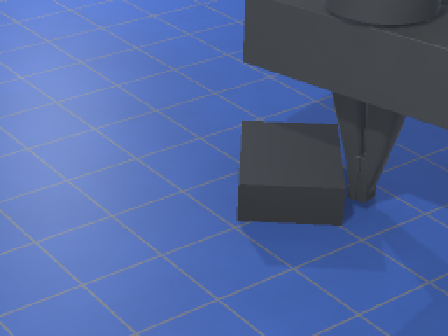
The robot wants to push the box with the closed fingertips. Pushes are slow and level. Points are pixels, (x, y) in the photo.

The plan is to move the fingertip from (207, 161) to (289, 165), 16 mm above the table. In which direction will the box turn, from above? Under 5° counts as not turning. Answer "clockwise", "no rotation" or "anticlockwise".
no rotation
